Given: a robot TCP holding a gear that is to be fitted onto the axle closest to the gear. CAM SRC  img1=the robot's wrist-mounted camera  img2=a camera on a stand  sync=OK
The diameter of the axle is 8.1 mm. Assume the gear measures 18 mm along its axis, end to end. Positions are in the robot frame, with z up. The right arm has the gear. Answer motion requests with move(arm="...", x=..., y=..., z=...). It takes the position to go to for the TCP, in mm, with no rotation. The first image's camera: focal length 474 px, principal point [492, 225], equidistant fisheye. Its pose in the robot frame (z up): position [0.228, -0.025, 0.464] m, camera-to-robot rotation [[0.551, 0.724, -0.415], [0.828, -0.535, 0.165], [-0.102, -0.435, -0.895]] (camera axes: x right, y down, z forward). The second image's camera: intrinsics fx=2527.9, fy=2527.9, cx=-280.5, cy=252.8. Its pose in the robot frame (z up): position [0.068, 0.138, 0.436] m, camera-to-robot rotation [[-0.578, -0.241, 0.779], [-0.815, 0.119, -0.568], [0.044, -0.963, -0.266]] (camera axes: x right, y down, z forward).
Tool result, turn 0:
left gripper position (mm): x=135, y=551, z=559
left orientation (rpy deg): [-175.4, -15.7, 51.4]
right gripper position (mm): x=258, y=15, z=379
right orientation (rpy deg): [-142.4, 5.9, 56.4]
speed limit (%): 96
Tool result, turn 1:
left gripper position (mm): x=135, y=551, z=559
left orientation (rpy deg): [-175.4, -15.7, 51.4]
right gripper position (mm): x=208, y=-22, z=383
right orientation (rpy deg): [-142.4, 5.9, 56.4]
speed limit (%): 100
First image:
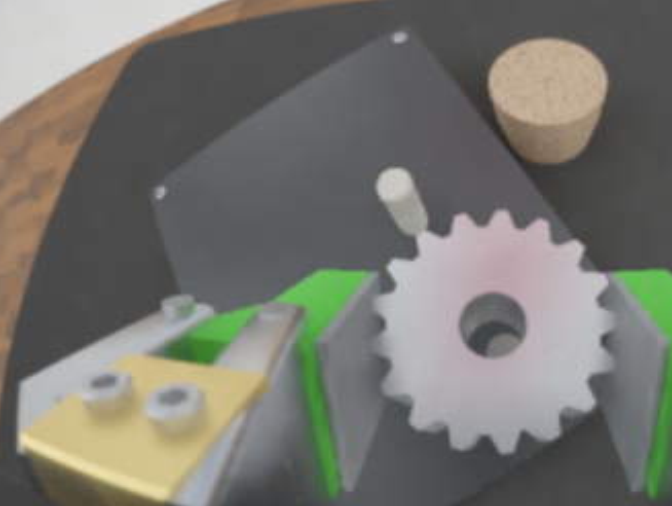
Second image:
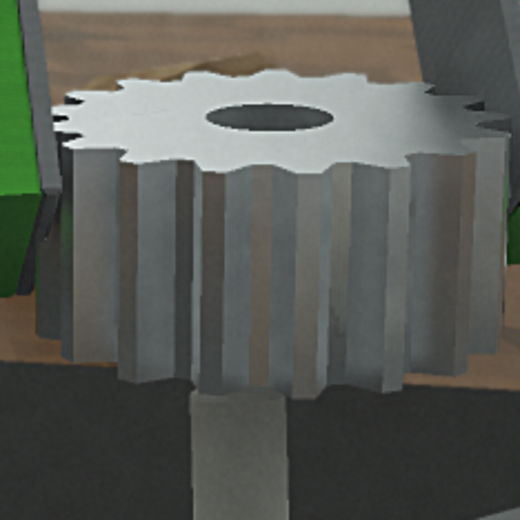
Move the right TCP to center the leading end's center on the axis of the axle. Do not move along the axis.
move(arm="right", x=210, y=-21, z=383)

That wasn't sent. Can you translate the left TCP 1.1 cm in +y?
move(arm="left", x=135, y=562, z=559)

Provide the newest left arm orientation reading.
[-175.4, -15.7, 51.4]
